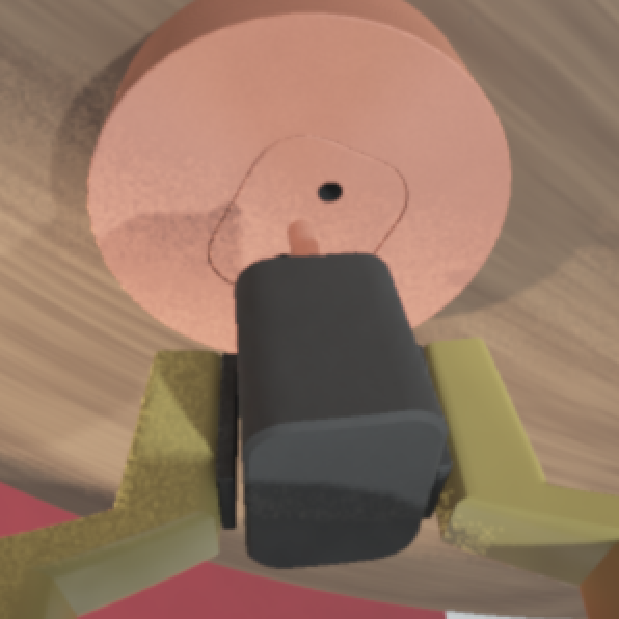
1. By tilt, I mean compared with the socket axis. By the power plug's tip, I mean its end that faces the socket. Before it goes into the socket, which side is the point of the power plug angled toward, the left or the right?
It's angled toward the left.
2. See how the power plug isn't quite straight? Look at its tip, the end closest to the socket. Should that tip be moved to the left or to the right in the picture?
Right
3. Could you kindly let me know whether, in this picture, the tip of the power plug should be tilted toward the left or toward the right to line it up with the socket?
The tip should be tilted toward the right.
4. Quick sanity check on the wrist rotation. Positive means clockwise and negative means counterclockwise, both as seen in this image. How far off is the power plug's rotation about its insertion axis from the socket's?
-26°
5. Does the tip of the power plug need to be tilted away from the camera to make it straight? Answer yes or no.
no
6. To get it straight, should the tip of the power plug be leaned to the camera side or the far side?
Lean it 4° to the camera side.
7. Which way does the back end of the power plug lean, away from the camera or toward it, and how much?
Toward the camera, 4 degrees.
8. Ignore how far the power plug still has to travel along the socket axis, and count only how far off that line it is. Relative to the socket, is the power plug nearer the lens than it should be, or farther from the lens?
Nearer
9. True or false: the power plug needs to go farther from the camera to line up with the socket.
True
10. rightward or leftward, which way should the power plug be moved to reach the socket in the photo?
rightward
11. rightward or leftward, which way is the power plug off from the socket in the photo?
leftward
